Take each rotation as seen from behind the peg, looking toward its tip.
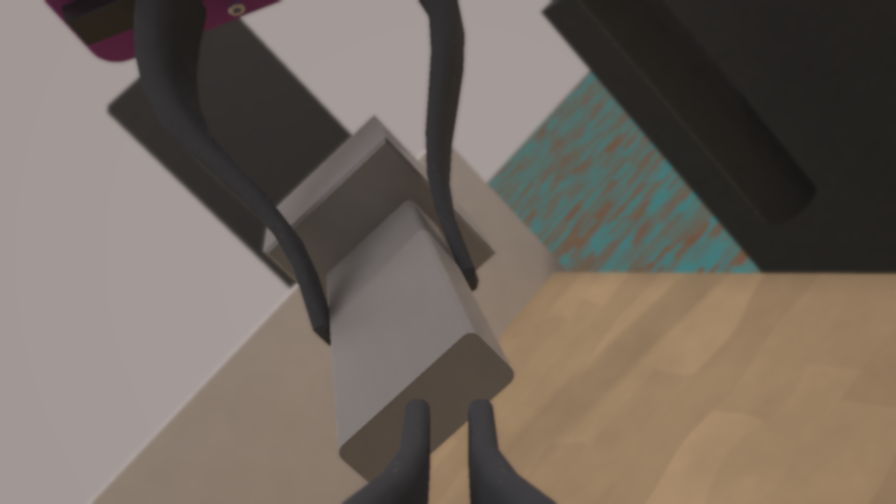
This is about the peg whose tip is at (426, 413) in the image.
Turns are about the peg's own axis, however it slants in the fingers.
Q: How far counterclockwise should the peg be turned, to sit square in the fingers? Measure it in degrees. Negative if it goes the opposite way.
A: +22

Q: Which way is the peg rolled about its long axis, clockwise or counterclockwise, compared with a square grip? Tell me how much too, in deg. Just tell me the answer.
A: 22° clockwise
